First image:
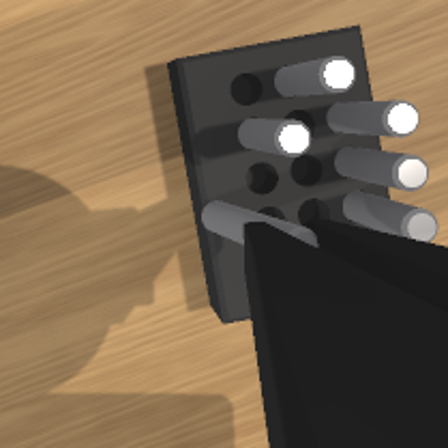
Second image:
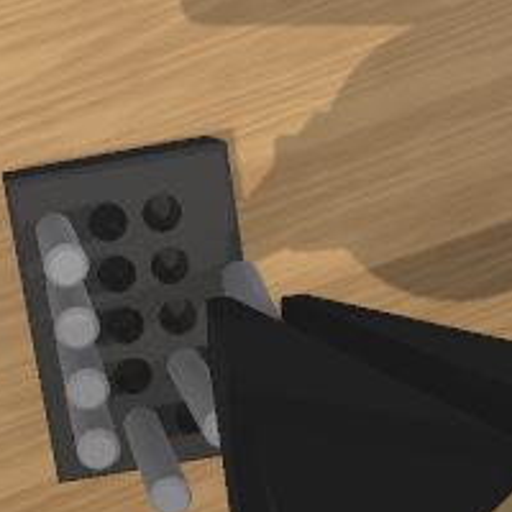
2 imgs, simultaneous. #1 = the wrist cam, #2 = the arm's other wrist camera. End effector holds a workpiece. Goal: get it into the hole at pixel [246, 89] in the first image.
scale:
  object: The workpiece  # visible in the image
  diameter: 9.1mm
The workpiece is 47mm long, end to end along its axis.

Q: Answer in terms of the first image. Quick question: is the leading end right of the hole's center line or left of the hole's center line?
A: Left

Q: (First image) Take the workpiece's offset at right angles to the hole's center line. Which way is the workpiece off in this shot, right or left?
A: It's off to the left.

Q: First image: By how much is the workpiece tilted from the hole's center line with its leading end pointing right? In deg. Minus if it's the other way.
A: -11.9

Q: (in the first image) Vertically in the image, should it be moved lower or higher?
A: Higher

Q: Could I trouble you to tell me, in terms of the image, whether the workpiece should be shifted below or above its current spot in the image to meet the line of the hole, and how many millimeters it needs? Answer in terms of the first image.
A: Above, 37.2 mm
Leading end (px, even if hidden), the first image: (214, 215)
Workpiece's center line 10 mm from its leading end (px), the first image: (229, 221)
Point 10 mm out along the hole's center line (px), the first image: (255, 88)
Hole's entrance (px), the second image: (193, 416)
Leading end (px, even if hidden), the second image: (240, 277)
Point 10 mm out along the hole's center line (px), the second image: (203, 434)
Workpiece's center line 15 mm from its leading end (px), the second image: (247, 294)
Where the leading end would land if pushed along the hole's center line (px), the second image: (237, 275)
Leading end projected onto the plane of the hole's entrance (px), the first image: (212, 214)

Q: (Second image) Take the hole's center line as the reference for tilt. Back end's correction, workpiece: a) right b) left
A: a
